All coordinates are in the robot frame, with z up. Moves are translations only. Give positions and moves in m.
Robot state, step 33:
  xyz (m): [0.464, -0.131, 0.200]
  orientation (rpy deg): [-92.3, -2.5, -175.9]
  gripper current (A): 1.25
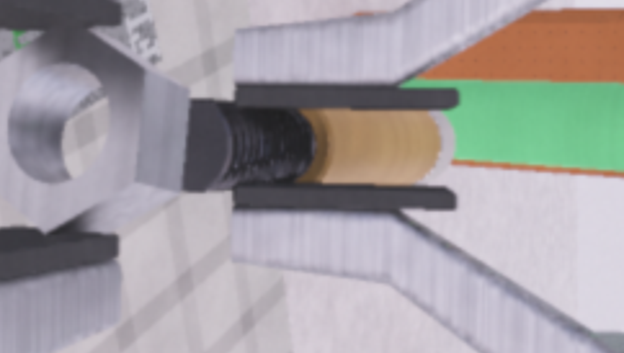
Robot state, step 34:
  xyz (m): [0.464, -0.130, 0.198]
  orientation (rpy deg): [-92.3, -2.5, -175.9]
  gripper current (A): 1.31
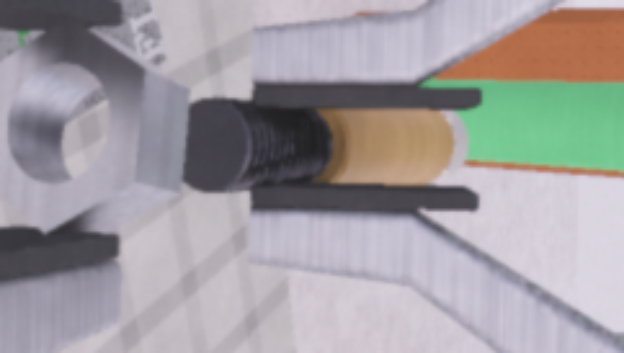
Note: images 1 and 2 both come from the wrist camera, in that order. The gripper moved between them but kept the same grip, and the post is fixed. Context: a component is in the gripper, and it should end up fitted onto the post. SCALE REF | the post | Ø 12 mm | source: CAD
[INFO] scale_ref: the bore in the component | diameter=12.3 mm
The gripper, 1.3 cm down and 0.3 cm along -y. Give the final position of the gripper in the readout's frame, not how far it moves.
[0.464, -0.133, 0.185]
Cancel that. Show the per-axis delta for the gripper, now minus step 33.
[0.000, 0.001, -0.002]
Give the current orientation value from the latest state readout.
[-92.3, -2.5, -175.9]
